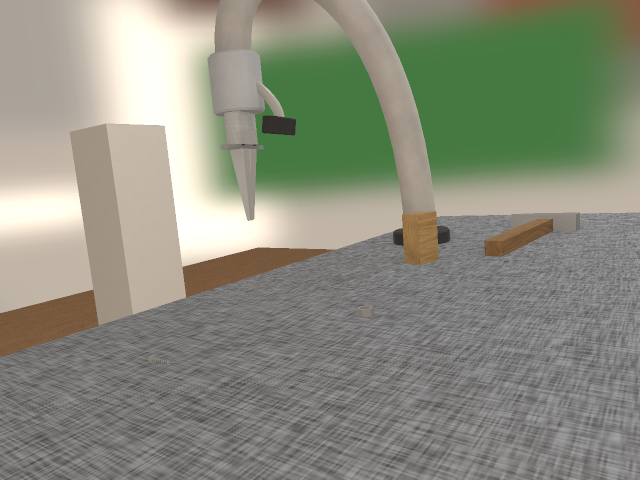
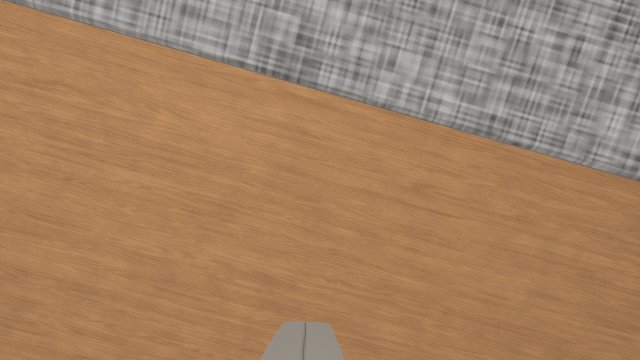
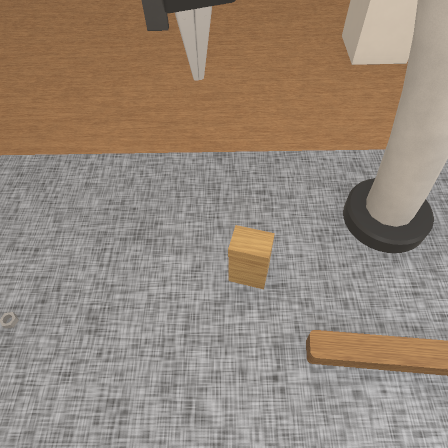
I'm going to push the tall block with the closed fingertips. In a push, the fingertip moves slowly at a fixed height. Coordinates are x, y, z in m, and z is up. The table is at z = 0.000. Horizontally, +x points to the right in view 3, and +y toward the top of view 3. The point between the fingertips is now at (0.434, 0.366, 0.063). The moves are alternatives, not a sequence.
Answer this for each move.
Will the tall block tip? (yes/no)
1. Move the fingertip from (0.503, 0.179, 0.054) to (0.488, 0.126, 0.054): yes
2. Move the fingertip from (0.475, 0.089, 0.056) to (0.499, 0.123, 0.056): yes
